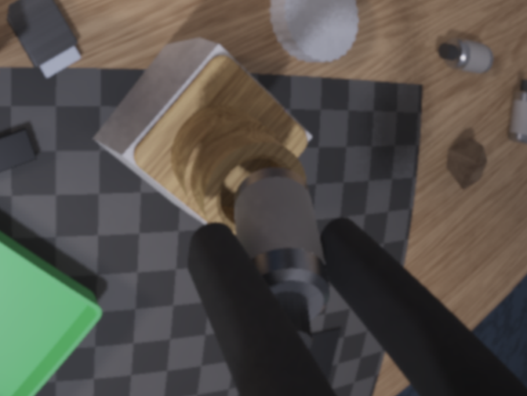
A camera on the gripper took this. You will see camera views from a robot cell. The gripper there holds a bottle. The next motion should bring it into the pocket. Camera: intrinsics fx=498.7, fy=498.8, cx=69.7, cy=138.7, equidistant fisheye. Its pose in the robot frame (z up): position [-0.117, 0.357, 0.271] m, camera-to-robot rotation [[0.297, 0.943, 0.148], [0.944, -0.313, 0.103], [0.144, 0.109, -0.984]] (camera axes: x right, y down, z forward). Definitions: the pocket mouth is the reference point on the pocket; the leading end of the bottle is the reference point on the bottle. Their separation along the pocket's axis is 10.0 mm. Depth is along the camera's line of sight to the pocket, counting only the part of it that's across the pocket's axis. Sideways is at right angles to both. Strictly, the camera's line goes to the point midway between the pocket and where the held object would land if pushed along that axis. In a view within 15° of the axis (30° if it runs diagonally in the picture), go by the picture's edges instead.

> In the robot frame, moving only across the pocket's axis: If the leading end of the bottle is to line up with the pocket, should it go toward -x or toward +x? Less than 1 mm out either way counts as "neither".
+x

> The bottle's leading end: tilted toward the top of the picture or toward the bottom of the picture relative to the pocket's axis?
Up

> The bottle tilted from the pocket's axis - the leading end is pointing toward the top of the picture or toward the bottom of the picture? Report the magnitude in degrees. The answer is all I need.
21.8° up

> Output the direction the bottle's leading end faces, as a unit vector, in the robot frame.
[-0.33, 0.46, -0.82]

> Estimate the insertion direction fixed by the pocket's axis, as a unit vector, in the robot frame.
[-0.12, 0.18, -0.98]
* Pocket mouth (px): (257, 196)
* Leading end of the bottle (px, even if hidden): (271, 194)
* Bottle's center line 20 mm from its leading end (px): (277, 237)
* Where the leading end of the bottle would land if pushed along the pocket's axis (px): (260, 183)
